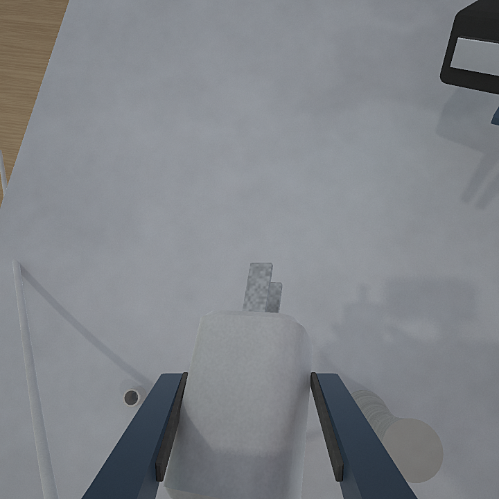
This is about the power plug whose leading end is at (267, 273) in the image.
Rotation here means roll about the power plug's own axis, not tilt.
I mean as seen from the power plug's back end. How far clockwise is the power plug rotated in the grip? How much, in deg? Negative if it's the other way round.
-16.3
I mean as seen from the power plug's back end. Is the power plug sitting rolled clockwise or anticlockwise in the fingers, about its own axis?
Anticlockwise
